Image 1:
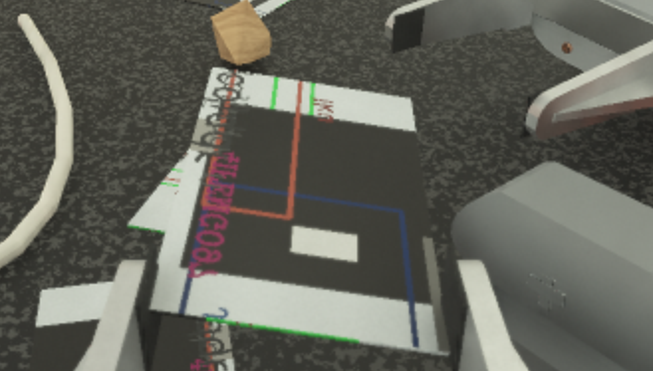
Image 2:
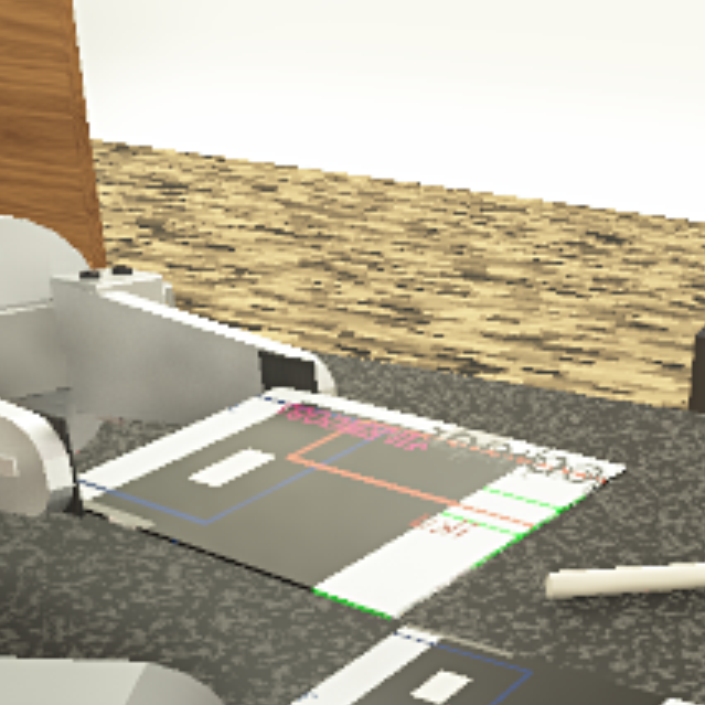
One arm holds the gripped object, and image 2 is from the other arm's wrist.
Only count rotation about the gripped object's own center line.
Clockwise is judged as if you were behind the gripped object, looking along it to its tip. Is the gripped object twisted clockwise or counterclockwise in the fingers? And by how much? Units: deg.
9° clockwise

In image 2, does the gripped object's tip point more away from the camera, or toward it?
toward
